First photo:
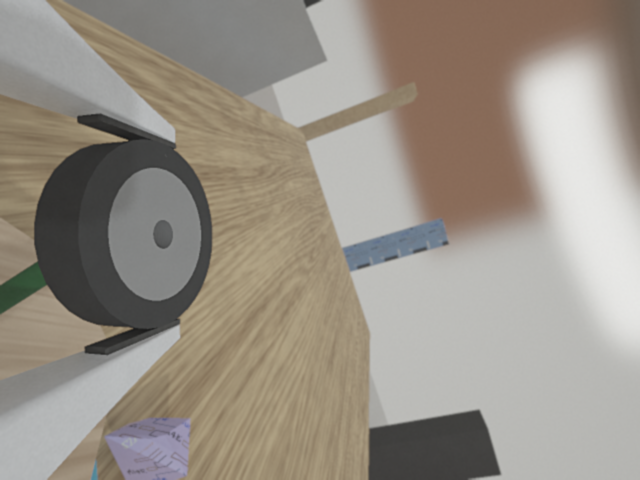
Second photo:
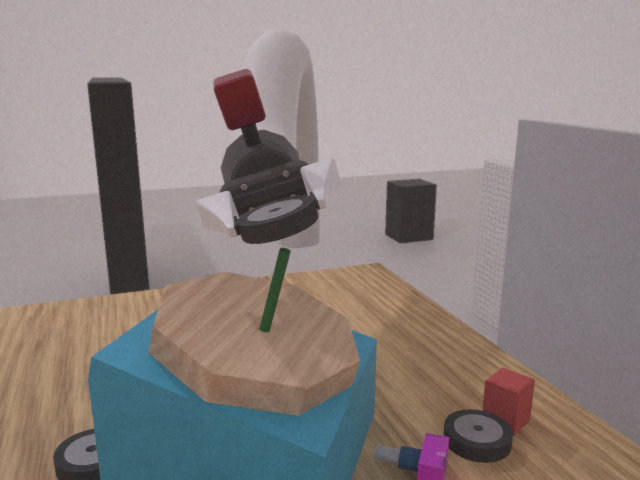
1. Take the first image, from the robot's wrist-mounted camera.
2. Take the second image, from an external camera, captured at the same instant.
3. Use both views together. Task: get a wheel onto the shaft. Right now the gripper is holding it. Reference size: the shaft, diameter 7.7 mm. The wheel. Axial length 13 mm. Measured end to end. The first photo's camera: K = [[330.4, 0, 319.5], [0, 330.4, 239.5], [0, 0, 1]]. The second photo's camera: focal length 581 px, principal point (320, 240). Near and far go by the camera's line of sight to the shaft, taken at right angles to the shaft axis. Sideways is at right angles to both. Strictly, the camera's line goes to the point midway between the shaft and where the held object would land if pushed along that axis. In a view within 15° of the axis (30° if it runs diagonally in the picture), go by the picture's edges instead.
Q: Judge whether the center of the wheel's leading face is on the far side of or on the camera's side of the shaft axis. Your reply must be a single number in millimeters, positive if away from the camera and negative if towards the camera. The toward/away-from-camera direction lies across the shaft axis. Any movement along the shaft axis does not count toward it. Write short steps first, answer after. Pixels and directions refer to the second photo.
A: The second photo: leading end at (280, 227), shaft at (285, 250)
The first photo: leading end at (126, 234), shaft at (93, 240)
Let g be the gap along the axis, d the offset away from the second photo's camera, and s the offset to the right in the second photo
s ≈ -6.5 mm
In the second photo it looks 13.4 mm out along the axis: 0.93 g + 0.38 d = 13.4
In the first photo it looks 7.4 mm out along the axis: 0.83 g - 0.46 d + 0.31 s = 7.4
Solving: g = 13.1 mm, d = 3.2 mm
Answer: 3.2

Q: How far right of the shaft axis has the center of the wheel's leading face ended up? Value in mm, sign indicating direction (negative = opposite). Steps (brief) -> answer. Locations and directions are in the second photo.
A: Leading end at (280, 227), shaft at (285, 250)
Gap along the axis ≈ 13.2 mm
Pushed straight on, it lands at (276, 245)
Its miss has a component of 9.8 px left
Scale that way ≈ 1.51 px/mm
Offset = 9.8 / 1.51 = 6.5 mm
Answer: -6.5

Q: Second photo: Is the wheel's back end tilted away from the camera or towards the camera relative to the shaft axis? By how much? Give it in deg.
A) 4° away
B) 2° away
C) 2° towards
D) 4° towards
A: B

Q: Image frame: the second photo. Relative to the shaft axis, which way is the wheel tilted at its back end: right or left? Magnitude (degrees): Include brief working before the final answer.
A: Leading end at (280, 227)
10 mm back along its center line: (276, 213)
If it were straight, that would be at (284, 214)
The difference has a component of 7.8 px left
At about 1.53 px/mm, that's 7.8 / 1.53 = 5.1 mm
Its back end leans asin(5.1 / 10) = 31° that way, so its leading end points right
Answer: left, 31°

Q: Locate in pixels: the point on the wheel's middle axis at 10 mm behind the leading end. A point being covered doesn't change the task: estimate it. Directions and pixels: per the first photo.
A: (155, 234)

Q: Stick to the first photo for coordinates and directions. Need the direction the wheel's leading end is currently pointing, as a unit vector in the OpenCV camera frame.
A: [-0.97, 0.01, 0.22]

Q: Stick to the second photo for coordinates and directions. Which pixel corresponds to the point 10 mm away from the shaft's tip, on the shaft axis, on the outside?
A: (288, 236)

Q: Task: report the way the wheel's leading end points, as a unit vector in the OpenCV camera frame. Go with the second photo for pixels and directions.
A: [0.28, 0.91, 0.31]

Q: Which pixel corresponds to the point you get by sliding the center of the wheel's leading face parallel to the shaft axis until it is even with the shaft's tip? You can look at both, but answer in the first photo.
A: (90, 257)

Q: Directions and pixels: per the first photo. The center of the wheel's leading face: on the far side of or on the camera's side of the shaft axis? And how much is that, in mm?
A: camera's side, 6.2 mm
